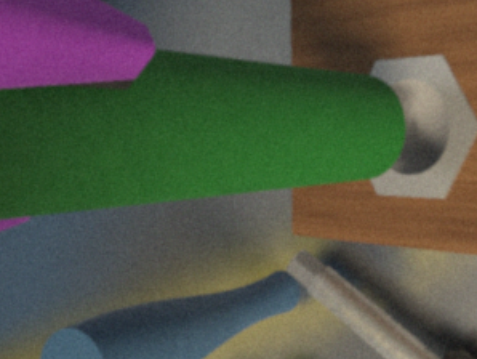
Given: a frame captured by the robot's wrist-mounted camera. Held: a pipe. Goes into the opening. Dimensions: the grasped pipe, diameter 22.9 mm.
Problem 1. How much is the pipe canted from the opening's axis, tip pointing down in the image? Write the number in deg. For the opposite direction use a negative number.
0

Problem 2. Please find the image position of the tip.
(362, 127)

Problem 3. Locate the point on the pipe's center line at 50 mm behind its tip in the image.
(148, 125)

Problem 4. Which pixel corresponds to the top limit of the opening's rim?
(408, 79)

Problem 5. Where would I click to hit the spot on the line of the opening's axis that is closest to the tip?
(362, 127)

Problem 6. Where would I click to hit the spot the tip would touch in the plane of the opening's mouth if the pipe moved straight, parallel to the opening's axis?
(408, 127)
